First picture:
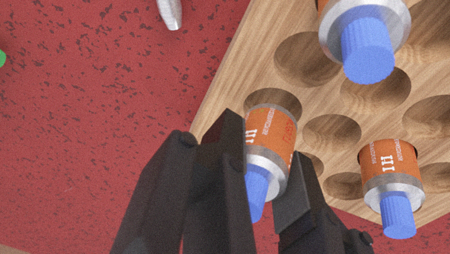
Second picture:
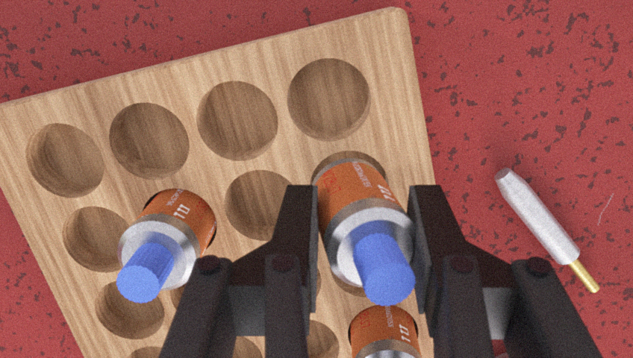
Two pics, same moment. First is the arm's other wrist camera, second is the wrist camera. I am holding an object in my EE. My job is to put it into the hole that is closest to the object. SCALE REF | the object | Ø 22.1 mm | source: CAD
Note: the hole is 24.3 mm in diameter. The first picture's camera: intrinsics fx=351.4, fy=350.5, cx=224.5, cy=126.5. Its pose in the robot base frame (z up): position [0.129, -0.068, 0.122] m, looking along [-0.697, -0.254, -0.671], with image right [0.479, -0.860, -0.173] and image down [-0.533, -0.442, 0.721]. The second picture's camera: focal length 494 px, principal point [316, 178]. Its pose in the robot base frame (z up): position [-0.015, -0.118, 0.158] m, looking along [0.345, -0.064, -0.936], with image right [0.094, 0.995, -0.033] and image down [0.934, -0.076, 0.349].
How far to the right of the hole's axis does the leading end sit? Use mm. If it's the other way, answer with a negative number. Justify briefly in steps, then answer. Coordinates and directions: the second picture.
Leading end at [345, 190], hole at [349, 188]
Gap along the axis ≈ 5.8 mm
Pushed straight in, it lands at [345, 183]
Its miss has a component of 3.3 px to the left
Scale that way ≈ 3.27 px/mm
Offset = 3.3 / 3.27 = 1.0 mm
Answer: -1.0
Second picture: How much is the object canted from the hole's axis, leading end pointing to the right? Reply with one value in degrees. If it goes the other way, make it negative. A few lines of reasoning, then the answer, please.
Leading end at [345, 190]
30 mm back along its center line: [370, 243]
If it were straight, that would be at [348, 236]
The difference has a component of 21.7 px to the right
At about 4.19 px/mm, that's 21.7 / 4.19 = 5.2 mm
Its rear end leans asin(5.2 / 30) = 10° that way, so its leading end points to the left
Answer: -10
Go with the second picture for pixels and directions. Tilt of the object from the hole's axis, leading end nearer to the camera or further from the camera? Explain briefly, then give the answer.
If it were straight, the object would be seen about 22° from end-on
It's seen about 28° from end-on
Its rear end leans 28 - 22 = 6° further from the camera, so its leading end points nearer to the camera
Answer: nearer
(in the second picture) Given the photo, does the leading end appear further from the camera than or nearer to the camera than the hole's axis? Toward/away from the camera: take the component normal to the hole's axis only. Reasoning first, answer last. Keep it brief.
The second picture: leading end at [345, 190], hole at [349, 188]
The first picture: leading end at [270, 123], hole at [272, 110]
Let g be the gap along the axis, d the offset away from the second picture's camera, and s the offset to the right in the second picture
s ≈ -1.0 mm
In the second picture it looks 0.5 mm out along the axis: 0.37 g + 0.93 d + 0.01 s = 0.5
In the first picture it looks 5.5 mm out along the axis: 0.69 g - 0.62 d - 0.36 s = 5.5
Solving: g = 5.9 mm, d = -1.8 mm
Answer: nearer
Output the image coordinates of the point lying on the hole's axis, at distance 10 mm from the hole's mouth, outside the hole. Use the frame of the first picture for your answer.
[270, 127]
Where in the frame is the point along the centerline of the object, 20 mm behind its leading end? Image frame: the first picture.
[260, 155]
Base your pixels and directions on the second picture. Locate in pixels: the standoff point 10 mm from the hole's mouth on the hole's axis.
[350, 201]
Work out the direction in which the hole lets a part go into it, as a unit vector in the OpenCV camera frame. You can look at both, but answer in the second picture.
[0.03, -0.35, 0.94]
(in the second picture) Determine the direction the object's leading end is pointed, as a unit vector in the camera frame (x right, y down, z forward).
[-0.15, -0.41, 0.90]
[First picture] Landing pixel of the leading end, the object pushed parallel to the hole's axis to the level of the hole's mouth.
[271, 113]
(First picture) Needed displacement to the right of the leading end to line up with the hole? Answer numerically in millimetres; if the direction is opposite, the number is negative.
0.0
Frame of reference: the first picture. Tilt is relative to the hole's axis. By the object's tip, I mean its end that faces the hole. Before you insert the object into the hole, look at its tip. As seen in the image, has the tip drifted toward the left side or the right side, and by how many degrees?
The right side, 6 degrees
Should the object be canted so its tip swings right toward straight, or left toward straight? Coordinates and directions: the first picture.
Left
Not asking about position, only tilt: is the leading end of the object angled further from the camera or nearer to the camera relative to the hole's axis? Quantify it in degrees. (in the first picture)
9° further
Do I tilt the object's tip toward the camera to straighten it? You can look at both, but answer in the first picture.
Yes.
